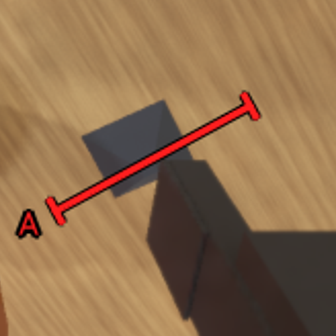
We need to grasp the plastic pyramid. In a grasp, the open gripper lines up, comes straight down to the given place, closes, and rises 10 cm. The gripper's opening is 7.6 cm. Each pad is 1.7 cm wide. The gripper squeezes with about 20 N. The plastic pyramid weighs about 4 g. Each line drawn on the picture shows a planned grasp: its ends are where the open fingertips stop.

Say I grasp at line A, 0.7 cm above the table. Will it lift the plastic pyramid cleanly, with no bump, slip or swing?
No.
